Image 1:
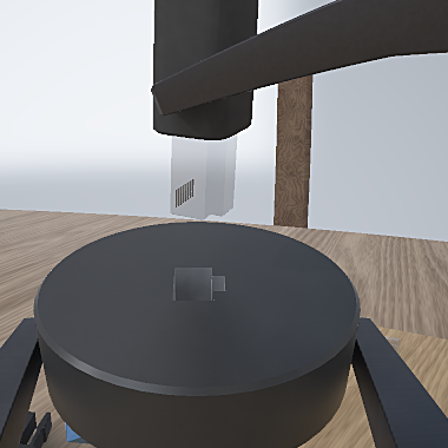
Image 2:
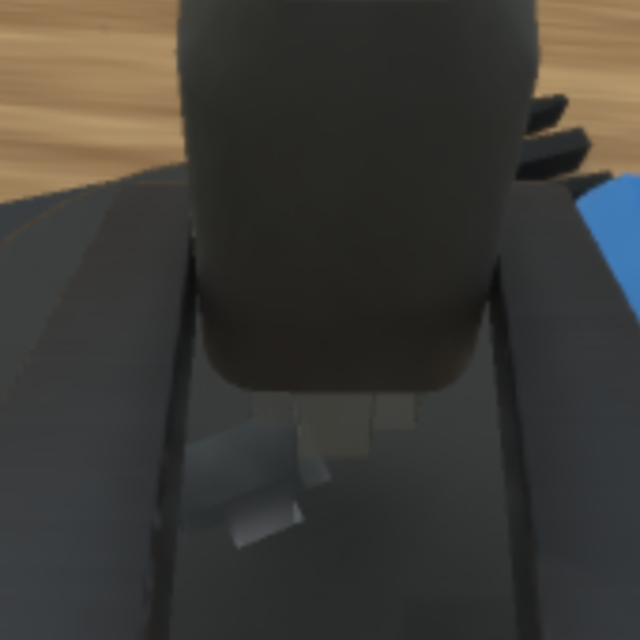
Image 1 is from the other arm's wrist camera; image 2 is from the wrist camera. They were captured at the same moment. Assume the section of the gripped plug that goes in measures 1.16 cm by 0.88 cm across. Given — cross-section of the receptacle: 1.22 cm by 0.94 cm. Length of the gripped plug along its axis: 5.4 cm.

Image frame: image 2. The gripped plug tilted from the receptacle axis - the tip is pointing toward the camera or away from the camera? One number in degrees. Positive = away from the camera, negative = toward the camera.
1.4
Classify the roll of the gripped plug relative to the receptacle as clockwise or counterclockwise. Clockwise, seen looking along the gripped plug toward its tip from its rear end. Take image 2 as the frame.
Clockwise
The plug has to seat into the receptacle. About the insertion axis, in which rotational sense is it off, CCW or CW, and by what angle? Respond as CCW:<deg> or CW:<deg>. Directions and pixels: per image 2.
CW:24.7
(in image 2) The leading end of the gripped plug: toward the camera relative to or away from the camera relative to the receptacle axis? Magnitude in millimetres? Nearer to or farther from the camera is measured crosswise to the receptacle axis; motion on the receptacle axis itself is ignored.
Away, 1.2 mm
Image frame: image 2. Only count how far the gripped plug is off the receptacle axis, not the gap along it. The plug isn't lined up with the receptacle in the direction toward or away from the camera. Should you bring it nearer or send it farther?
Nearer
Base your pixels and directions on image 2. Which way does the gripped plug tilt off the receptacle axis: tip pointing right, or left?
Left
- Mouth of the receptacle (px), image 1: [193, 283]
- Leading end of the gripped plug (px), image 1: [200, 207]
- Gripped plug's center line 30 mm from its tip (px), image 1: [206, 44]
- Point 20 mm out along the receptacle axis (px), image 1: [192, 179]
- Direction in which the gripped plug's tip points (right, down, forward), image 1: [-0.03, 0.87, 0.49]
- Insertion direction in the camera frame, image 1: [0.00, 0.87, 0.50]
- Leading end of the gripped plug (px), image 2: [333, 386]
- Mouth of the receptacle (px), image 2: [240, 470]
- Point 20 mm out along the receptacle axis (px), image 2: [225, 363]
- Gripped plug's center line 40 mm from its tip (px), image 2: [352, 89]
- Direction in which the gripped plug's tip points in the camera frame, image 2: [-0.02, 0.53, 0.85]
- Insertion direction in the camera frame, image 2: [0.01, 0.55, 0.84]
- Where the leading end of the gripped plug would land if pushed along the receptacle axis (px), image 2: [334, 448]
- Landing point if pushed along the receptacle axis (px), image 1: [200, 264]
